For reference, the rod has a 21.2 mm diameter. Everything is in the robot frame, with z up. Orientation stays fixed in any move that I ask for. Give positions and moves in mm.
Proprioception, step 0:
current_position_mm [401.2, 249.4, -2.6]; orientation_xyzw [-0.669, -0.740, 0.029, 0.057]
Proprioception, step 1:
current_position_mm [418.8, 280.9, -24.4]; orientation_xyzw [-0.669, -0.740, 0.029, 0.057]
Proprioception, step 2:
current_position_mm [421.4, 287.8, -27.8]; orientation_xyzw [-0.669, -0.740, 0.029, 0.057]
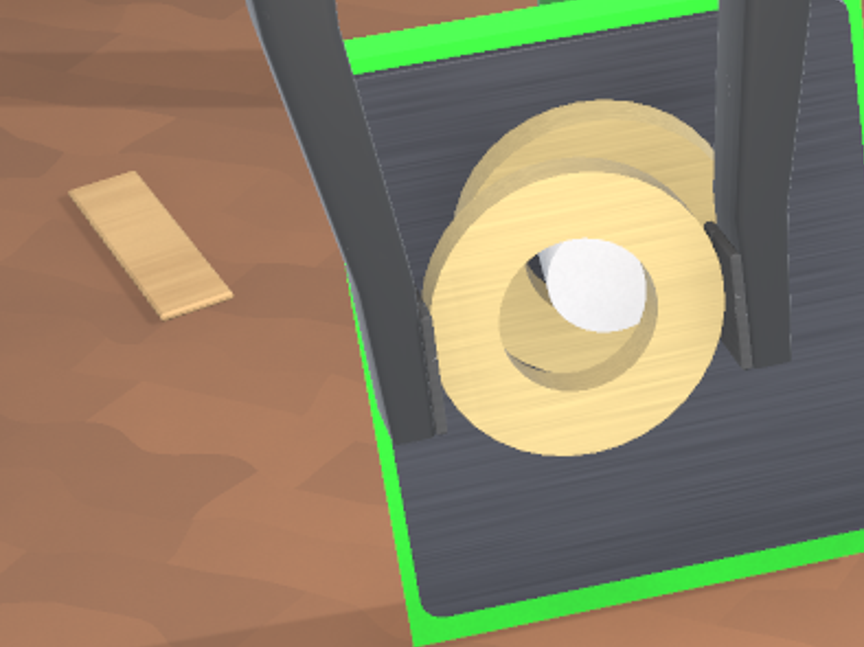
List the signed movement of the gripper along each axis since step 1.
[2.6, 6.9, -3.4]

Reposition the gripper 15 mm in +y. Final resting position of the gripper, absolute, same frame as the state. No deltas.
[421.4, 302.8, -27.8]
